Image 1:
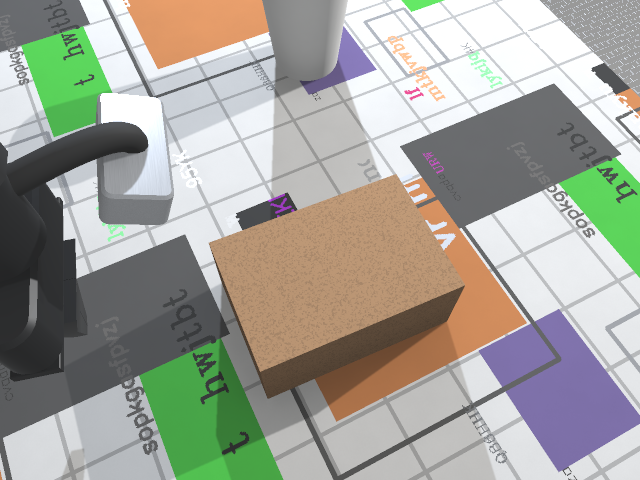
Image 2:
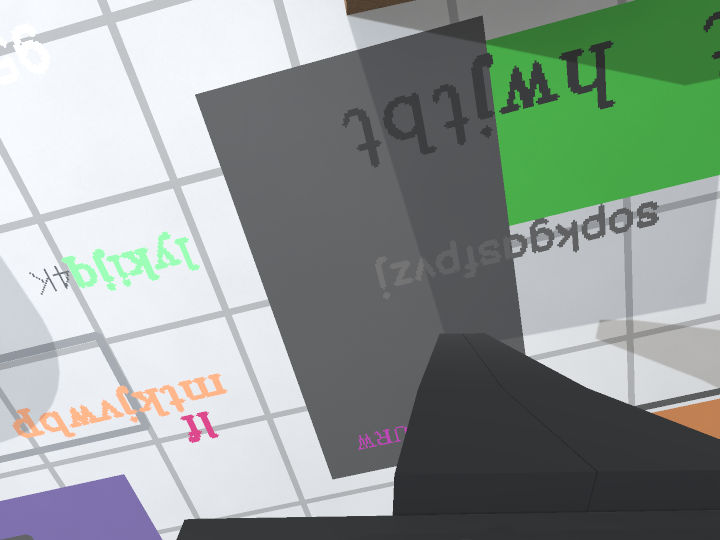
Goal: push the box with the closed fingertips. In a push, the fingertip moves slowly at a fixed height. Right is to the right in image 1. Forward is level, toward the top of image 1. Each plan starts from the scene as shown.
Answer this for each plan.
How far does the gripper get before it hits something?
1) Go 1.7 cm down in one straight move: All the way
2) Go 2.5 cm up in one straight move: All the way
